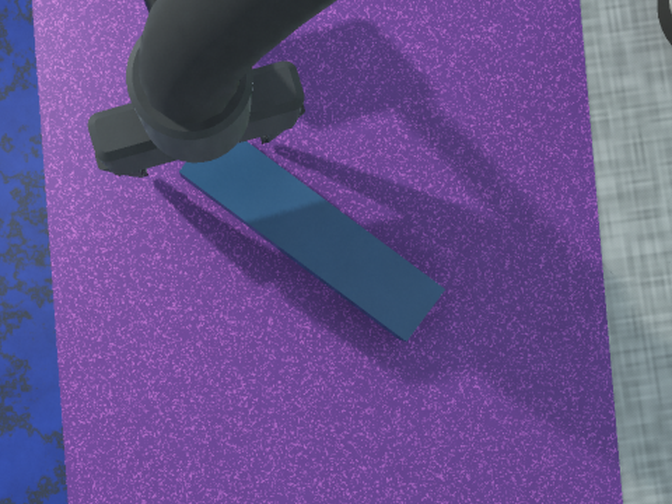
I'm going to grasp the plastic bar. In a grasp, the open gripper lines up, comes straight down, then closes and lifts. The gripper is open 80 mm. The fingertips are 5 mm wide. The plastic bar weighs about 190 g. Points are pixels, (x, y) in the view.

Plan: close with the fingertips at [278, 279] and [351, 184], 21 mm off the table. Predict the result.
It's held firmly, and lifts cleanly.
